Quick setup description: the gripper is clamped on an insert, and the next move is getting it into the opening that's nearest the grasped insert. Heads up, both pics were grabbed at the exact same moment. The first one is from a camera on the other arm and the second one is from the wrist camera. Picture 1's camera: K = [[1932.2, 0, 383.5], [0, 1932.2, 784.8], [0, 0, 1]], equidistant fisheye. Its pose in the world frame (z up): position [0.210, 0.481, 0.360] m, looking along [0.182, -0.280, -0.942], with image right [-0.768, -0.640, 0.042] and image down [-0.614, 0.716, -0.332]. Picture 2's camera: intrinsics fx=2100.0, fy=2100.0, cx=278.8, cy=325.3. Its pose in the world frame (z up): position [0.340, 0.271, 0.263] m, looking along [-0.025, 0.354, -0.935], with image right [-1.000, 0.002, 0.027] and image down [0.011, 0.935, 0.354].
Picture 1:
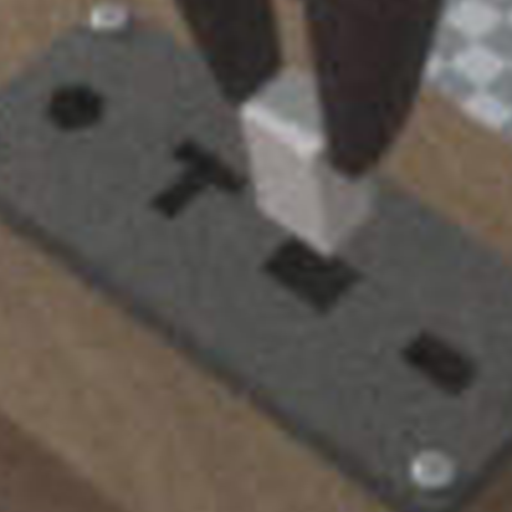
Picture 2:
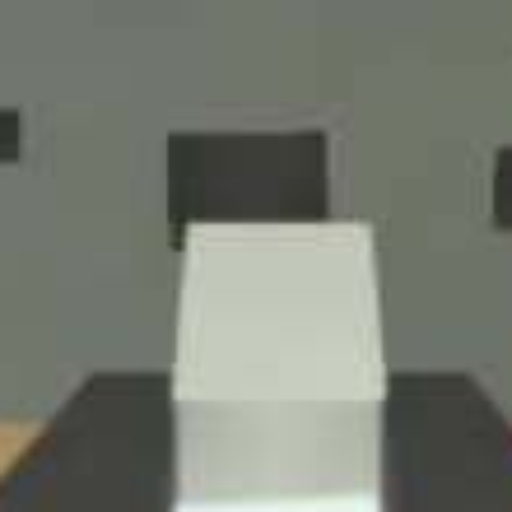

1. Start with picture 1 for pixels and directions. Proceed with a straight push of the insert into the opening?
No. Swing the insert's tail end 5.3 degrees to the right and 4.0 degrees further from the camera, pivoting on its tip. Shift the insert 0.7 mm to the left and 2.6 mm further from the camera. Then push it straight in.
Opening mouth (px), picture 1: x=311, y=270
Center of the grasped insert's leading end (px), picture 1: x=316, y=211
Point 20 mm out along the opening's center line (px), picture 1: x=312, y=204
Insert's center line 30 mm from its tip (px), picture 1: x=300, y=109
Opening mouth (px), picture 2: x=249, y=191
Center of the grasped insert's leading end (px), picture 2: x=279, y=282
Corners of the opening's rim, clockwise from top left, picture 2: x=166, y=132, x=331, y=131, x=331, y=248, x=169, y=250
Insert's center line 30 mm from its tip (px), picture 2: x=279, y=464
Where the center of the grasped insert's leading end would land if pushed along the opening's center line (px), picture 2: x=273, y=206
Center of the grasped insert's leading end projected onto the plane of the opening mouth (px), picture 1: x=315, y=282
